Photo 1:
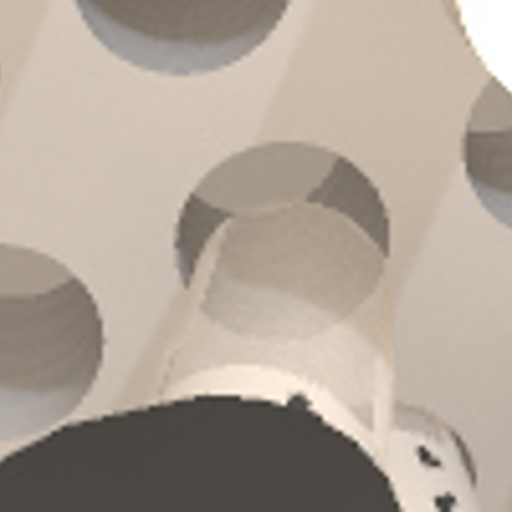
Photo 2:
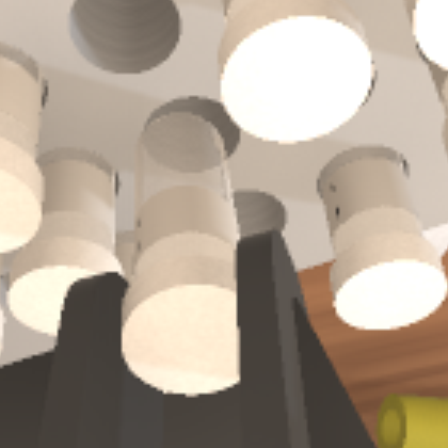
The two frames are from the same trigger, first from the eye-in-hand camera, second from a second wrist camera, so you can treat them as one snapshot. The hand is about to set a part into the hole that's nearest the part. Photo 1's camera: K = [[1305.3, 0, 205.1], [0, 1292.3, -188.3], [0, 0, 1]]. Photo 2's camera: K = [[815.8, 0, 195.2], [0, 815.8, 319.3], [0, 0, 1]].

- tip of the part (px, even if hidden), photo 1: (295, 287)
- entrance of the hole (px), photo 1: (283, 242)
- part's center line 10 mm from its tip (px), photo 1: (279, 367)
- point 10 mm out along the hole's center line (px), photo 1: (303, 320)
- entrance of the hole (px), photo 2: (191, 136)
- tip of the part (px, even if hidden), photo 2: (179, 151)
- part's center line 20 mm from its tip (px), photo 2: (185, 223)
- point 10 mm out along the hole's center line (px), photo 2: (194, 181)
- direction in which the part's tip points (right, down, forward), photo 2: [-0.05, -0.64, 0.76]
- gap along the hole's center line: 0.26 cm
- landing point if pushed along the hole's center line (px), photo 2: (179, 140)
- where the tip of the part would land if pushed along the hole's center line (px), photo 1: (290, 268)
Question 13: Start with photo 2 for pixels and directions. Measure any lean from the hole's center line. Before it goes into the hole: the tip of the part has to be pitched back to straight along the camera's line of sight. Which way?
Toward the lens
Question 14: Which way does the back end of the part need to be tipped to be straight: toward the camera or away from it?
The back end needs to be tipped away from the camera.
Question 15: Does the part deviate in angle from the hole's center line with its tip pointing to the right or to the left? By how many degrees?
0.8 deg left
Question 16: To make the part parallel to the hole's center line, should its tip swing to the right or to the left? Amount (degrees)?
0.8 deg right
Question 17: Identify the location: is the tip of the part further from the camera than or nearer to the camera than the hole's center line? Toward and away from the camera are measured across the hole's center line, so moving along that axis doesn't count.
further
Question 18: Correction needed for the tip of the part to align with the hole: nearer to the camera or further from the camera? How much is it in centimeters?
0.07 cm nearer
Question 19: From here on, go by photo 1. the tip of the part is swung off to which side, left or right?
right
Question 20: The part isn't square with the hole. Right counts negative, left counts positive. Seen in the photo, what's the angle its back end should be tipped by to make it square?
-12.5°
